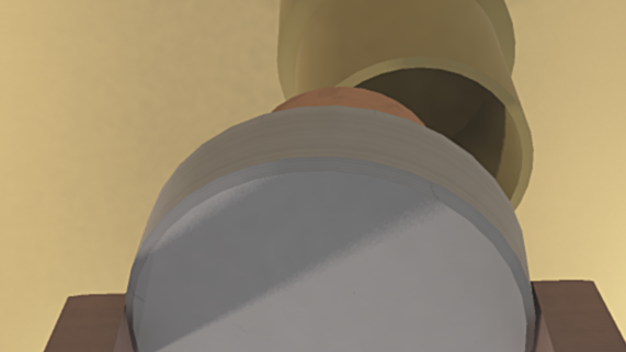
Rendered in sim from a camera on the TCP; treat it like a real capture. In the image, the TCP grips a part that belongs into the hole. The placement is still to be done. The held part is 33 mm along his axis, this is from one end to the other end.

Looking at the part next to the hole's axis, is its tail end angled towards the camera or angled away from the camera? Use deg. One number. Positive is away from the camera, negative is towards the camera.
1
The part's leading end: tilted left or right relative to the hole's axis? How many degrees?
Right, 5°
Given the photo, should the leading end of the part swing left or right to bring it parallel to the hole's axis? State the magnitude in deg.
Left, 5°
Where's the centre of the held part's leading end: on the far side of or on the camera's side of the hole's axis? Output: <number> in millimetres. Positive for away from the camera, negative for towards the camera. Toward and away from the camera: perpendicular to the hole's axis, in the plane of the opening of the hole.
-8.9
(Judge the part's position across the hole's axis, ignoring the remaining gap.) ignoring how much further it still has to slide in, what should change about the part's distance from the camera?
make it farther
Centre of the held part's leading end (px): (342, 176)
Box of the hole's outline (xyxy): [305, 67, 521, 256]
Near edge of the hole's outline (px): (404, 68)
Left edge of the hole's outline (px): (306, 181)
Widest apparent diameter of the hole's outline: 218 px
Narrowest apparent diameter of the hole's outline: 187 px
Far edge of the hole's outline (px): (421, 255)
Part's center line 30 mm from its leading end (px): (328, 322)
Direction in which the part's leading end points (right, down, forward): [0.08, -0.62, 0.78]
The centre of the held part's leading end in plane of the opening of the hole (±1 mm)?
No
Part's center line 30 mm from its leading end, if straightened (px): (350, 318)
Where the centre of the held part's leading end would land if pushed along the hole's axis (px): (339, 122)
